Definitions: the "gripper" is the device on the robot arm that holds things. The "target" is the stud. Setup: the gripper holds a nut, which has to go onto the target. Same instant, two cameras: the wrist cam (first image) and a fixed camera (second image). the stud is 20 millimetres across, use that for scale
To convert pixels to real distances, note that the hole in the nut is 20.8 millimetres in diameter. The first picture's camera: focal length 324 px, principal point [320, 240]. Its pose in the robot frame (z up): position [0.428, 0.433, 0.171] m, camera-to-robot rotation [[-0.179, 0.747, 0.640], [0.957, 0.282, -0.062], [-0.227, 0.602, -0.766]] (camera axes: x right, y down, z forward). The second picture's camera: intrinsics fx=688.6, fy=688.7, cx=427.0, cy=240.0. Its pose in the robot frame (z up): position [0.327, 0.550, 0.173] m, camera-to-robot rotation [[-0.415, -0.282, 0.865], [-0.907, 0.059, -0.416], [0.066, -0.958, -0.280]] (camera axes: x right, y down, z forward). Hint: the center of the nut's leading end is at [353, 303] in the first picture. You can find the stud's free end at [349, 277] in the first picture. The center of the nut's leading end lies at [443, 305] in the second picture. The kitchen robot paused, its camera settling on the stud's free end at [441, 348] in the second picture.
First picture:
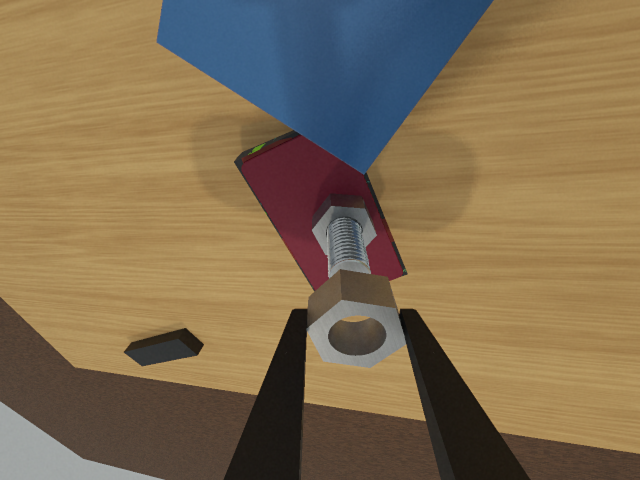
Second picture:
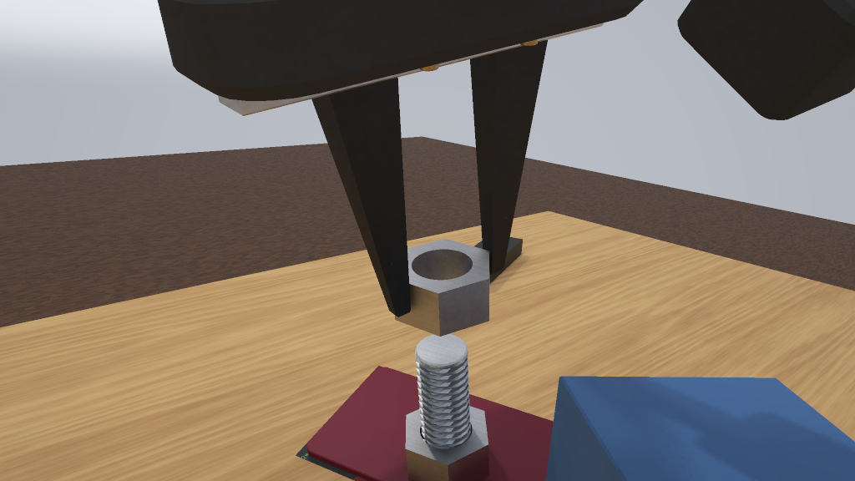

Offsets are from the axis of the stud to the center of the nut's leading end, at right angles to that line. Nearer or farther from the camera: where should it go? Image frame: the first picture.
farther
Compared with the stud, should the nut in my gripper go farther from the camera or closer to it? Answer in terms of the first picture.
It should go farther from the camera.
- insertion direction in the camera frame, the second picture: [0.06, 0.87, 0.48]
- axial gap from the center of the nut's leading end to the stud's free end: 20.2 mm
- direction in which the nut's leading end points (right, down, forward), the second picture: [0.04, 0.88, 0.47]
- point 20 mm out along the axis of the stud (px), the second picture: [438, 303]
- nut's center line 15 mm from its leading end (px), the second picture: [442, 269]
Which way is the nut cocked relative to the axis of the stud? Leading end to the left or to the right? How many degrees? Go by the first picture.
right, 1°
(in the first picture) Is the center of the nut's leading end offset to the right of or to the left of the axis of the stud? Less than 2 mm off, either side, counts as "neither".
neither
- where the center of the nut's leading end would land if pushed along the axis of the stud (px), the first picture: [349, 272]
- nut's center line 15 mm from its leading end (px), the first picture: [356, 332]
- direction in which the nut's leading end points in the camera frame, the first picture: [0.02, -0.53, 0.85]
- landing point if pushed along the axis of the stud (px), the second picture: [446, 351]
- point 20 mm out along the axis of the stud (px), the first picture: [353, 308]
